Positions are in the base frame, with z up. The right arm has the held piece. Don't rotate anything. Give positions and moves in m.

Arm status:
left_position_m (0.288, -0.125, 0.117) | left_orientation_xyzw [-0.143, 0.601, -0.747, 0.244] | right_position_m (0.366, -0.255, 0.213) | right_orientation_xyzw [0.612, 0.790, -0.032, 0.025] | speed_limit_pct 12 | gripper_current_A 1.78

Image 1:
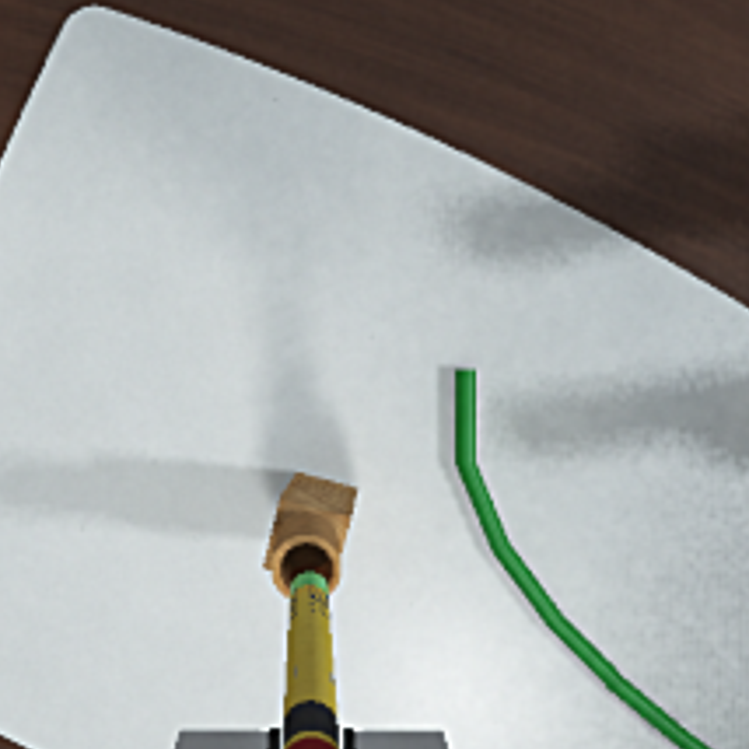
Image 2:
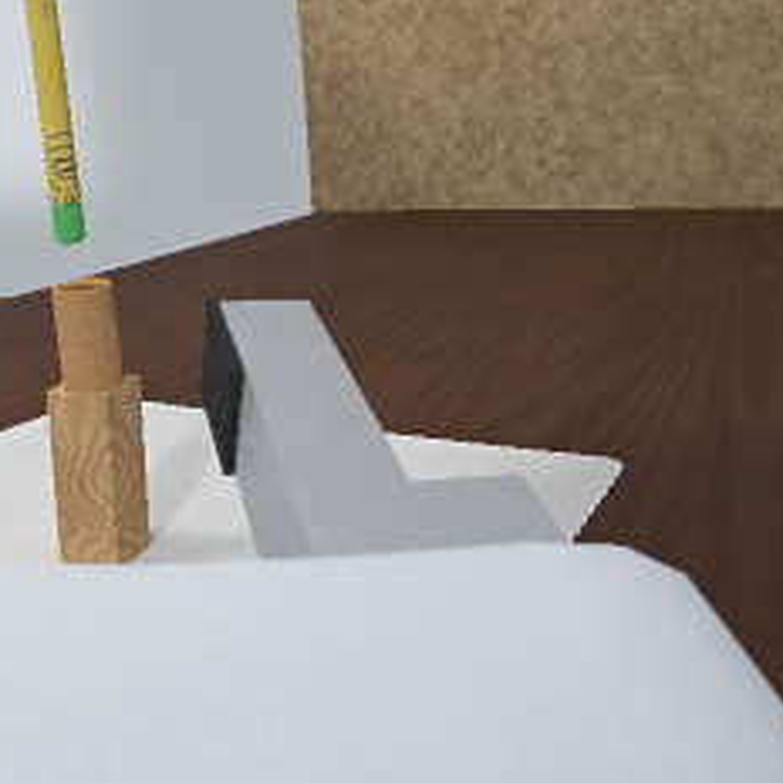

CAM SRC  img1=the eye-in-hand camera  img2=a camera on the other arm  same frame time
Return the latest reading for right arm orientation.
[0.612, 0.790, -0.032, 0.025]
